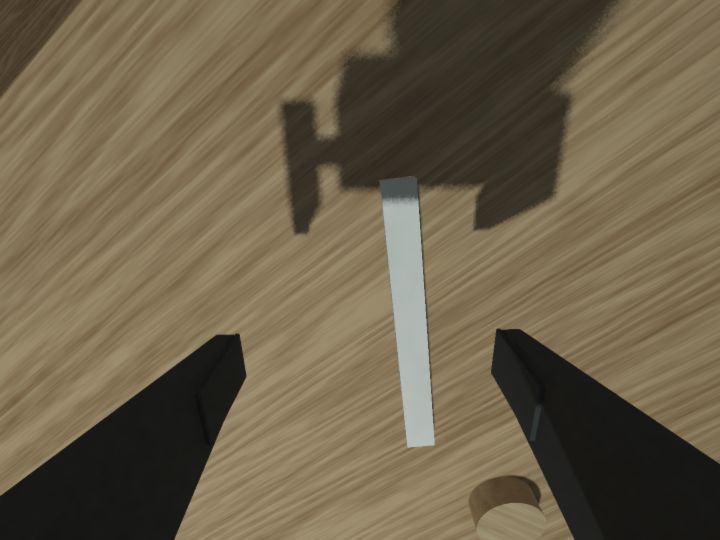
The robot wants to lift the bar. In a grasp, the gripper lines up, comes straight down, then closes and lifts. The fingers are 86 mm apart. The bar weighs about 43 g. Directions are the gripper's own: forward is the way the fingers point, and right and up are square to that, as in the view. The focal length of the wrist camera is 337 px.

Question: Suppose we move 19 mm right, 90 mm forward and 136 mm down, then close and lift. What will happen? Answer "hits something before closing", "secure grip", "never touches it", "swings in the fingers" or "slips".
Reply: secure grip
